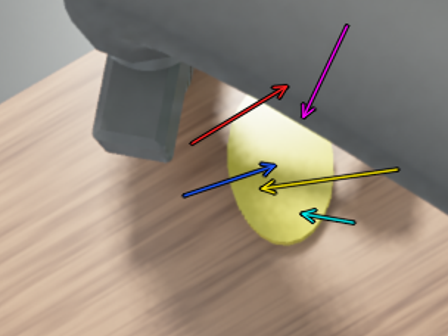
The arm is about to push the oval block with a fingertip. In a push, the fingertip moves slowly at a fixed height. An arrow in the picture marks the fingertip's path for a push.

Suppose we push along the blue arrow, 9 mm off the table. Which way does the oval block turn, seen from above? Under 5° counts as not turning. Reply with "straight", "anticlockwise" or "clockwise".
straight
